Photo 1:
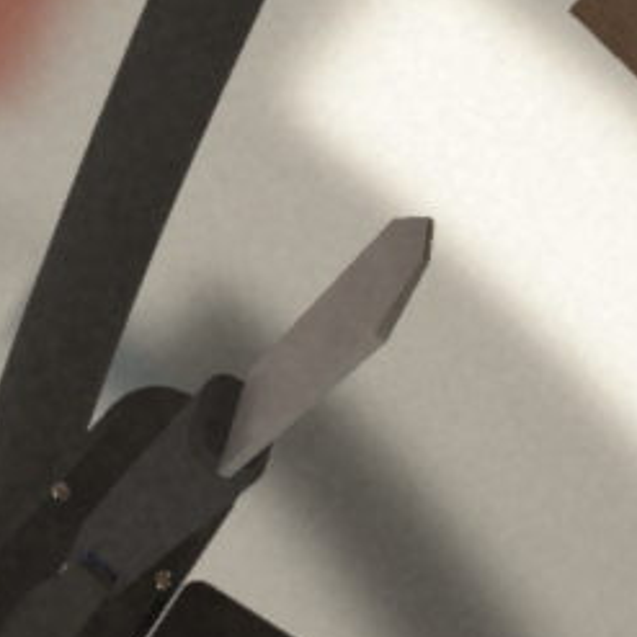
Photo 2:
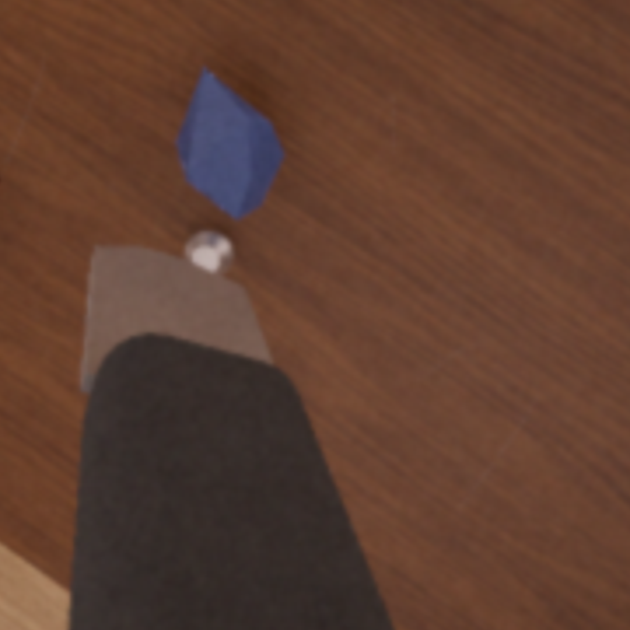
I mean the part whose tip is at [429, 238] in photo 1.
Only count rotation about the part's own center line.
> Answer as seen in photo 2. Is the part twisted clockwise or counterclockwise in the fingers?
clockwise
